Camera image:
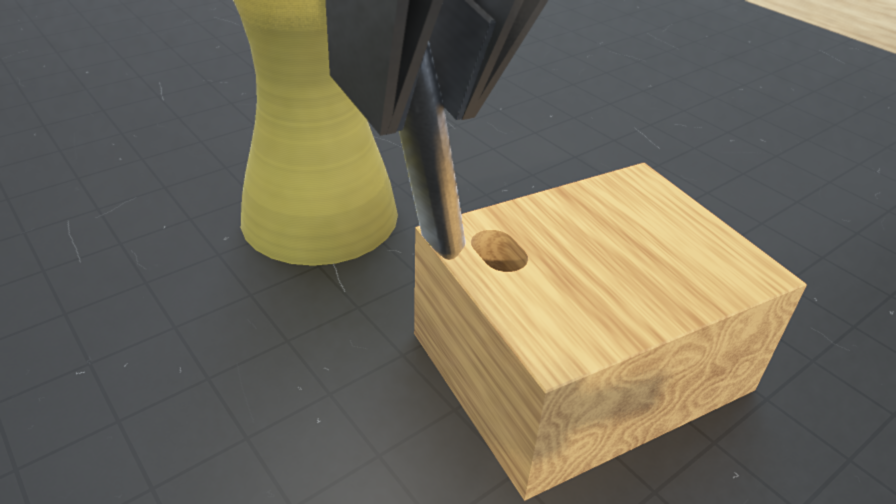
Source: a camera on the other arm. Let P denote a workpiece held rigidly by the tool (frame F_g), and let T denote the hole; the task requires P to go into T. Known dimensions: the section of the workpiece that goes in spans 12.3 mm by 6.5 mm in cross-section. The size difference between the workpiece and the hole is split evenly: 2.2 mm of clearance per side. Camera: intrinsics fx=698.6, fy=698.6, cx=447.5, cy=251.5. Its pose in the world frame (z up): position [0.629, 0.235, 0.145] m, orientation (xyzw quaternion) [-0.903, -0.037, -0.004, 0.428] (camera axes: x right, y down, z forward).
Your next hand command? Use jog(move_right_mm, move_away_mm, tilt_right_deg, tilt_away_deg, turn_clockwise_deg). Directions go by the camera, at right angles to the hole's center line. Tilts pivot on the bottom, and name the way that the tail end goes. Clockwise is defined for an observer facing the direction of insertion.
jog(12.6, 9.3, 9, 7, 10)
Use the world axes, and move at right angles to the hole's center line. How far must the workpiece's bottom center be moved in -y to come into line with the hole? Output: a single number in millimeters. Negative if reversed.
-9.1
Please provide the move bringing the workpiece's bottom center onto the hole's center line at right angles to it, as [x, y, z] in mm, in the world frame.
[12.8, 9.1, 0.0]
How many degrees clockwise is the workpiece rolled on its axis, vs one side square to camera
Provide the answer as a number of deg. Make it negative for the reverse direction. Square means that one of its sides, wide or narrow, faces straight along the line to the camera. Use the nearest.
-30
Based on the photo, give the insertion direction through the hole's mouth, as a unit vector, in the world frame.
[0.00, 0.00, -1.00]
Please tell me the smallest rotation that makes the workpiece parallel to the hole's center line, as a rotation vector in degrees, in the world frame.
[-7, 9, 0]
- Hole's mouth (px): [499, 250]
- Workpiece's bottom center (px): [445, 249]
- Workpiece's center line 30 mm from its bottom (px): [425, 144]
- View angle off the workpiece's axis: 45 degrees
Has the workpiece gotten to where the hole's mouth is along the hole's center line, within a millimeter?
No
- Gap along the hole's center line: 6.4 mm
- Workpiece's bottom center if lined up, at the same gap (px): [501, 229]
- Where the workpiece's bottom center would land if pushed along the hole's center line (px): [444, 270]
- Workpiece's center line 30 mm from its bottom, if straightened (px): [450, 133]
